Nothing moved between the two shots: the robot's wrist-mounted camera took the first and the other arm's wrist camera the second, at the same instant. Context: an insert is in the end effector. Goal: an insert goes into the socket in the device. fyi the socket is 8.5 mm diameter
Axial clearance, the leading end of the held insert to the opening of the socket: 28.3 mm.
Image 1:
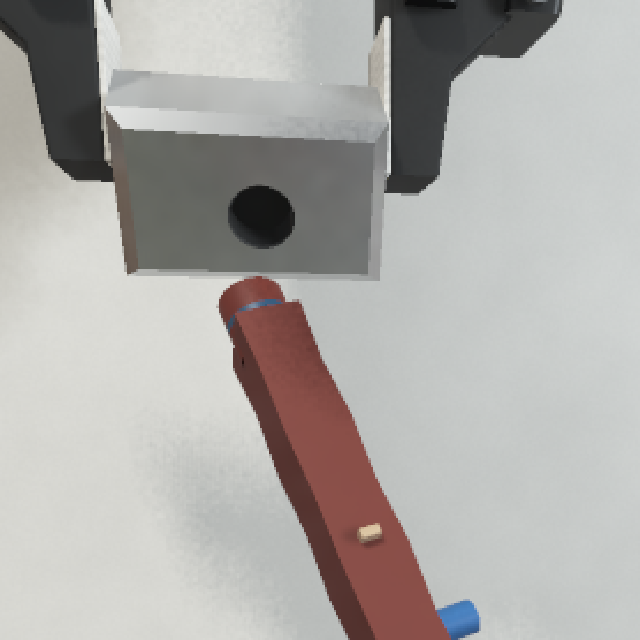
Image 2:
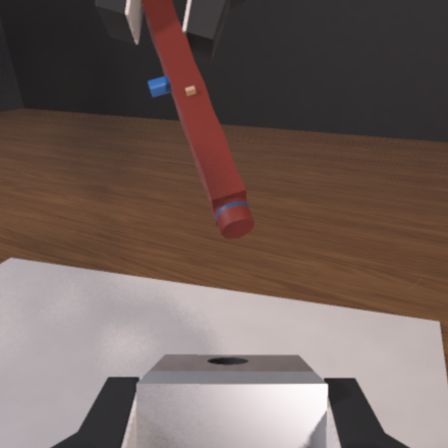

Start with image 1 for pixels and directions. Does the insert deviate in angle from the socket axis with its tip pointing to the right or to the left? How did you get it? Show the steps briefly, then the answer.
Tip at (249, 297)
30 mm back along its center line: (347, 522)
If it were straight, that would be at (254, 460)
The difference has a component of 92.6 px to the right
At about 10.33 px/mm, that's 92.6 / 10.33 = 9.0 mm
Its back end leans asin(9.0 / 30) = 17° that way, so its tip points to the left
Answer: Left
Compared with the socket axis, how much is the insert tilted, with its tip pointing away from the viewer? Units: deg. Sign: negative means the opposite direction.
-24
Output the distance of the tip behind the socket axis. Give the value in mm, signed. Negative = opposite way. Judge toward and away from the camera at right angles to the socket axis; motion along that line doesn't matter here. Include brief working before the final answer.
Image 1: tip at (249, 297), socket at (261, 217)
Image 2: tip at (238, 229), socket at (227, 360)
Let g be the gap along the axis, d the offset away from image 1's camera, and s the offset to the right in image 1
s ≈ -2.0 mm
In image 1 it looks 8.7 mm out along the axis: 0.42 g + 0.91 d + 0.02 s = 8.7
In image 2 it looks 27.2 mm out along the axis: 0.98 g + 0.18 d = 27.2
Solving: g = 28.4 mm, d = -3.5 mm
Answer: -3.5
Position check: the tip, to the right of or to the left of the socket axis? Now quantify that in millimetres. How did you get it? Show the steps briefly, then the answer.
Tip at (249, 297), socket at (261, 217)
Gap along the axis ≈ 28.3 mm
Pushed straight in, it lands at (245, 193)
Its miss has a component of 15.1 px to the left
Scale that way ≈ 7.5 px/mm
Offset = 15.1 / 7.5 = 2.0 mm
Answer: Left, 2.0 mm
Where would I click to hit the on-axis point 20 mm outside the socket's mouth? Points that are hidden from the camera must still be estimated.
(265, 288)
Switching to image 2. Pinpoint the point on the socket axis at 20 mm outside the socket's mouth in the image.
(228, 269)
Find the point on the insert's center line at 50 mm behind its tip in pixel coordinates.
(177, 63)
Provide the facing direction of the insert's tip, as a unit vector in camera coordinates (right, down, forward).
[0.30, 0.89, -0.34]
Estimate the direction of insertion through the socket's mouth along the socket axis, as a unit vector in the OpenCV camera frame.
[-0.01, 1.00, 0.05]
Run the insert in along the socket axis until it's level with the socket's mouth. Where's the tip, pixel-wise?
(237, 363)
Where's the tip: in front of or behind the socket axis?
In front
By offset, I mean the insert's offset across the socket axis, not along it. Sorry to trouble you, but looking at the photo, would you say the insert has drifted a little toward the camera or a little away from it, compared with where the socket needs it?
toward
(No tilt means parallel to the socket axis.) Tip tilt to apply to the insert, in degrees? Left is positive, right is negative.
+18°
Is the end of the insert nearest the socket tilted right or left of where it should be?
right
